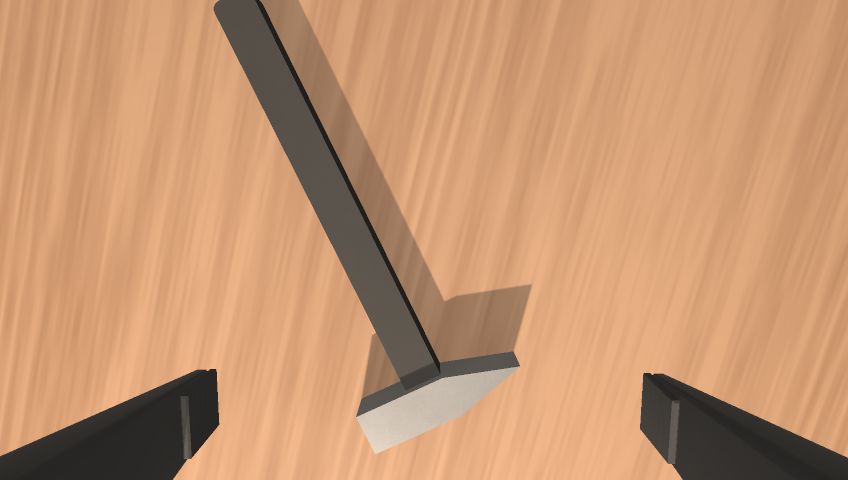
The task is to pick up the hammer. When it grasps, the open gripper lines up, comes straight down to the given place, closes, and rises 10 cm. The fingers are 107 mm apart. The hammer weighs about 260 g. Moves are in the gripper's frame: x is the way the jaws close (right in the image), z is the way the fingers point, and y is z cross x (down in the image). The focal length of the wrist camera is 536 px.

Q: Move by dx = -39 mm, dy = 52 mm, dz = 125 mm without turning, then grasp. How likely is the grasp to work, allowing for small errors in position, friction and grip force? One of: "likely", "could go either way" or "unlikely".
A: unlikely

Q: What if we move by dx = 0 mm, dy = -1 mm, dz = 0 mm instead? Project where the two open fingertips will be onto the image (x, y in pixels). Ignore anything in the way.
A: (218, 392) and (641, 396)

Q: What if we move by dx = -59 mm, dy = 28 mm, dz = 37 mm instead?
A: (89, 428) and (412, 431)
